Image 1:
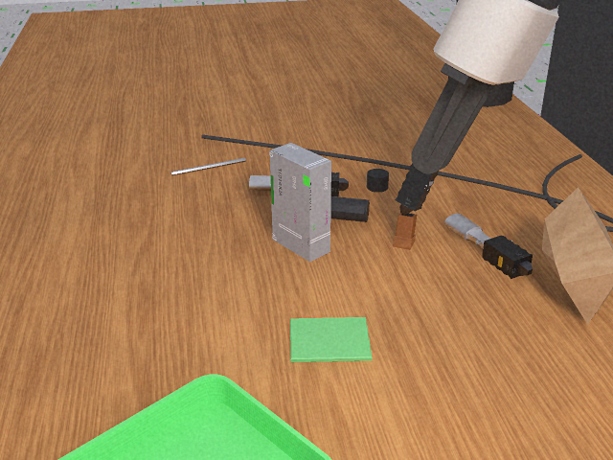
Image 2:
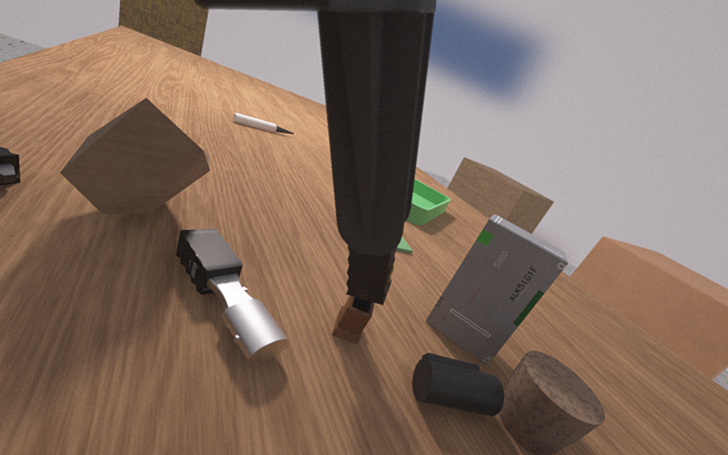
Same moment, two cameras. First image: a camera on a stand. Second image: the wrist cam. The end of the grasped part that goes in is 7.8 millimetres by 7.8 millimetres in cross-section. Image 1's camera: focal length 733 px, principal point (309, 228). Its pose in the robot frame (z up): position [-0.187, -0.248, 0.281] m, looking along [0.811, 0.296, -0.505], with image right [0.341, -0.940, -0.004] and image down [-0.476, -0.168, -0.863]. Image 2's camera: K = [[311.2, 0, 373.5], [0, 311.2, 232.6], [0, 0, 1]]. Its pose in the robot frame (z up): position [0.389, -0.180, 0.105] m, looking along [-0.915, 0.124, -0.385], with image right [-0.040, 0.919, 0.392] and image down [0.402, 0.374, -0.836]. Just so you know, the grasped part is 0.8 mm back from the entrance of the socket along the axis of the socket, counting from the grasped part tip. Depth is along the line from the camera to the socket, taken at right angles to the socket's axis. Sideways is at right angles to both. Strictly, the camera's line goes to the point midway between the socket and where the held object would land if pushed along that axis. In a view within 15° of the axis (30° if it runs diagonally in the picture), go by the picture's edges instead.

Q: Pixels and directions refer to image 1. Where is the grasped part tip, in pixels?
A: (403, 213)
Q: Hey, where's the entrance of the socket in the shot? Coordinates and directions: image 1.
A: (407, 214)
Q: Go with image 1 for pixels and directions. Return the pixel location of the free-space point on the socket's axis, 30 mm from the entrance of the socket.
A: (413, 173)
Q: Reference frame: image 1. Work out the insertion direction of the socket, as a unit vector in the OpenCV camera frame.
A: [-0.09, 0.96, 0.27]
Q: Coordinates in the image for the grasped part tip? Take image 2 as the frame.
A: (368, 298)
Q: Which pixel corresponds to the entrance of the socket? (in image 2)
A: (362, 302)
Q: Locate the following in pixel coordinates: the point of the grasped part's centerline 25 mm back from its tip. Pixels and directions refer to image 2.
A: (372, 259)
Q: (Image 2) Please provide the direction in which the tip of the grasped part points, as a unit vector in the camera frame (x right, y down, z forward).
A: [-0.08, 0.78, 0.62]
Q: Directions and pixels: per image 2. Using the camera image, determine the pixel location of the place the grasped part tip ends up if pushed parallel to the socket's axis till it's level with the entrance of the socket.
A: (367, 299)
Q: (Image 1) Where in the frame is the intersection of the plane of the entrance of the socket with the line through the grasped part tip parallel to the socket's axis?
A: (403, 214)
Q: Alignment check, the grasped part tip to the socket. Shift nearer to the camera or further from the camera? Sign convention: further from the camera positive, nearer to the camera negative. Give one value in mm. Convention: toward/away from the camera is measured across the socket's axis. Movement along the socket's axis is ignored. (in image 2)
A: -3.3
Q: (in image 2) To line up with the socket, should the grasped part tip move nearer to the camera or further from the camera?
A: nearer
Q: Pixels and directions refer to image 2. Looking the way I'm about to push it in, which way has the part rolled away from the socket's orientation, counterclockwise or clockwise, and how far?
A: Clockwise, 8°.
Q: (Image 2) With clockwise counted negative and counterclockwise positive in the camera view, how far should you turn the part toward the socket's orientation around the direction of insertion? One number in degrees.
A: +8°
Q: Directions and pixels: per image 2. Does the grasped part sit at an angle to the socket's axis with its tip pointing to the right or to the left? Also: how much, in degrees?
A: right, 16°
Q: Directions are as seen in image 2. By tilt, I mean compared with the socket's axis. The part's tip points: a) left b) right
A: b
